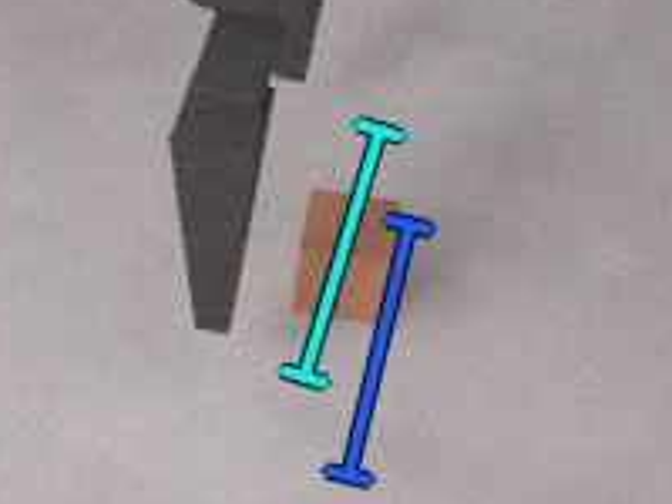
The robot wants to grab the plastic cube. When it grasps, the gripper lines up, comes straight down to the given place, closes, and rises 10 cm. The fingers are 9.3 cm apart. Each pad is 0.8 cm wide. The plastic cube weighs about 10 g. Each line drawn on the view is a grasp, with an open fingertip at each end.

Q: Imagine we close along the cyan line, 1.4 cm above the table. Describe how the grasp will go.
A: It's held firmly, and lifts cleanly.
